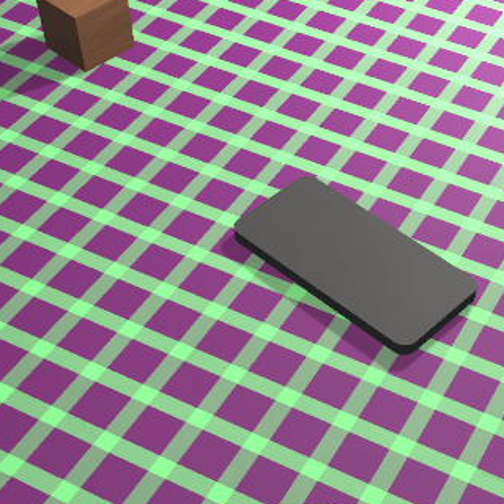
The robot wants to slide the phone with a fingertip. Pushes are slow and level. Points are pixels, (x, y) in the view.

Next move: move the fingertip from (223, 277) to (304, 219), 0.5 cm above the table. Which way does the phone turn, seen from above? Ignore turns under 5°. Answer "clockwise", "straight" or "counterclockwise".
clockwise
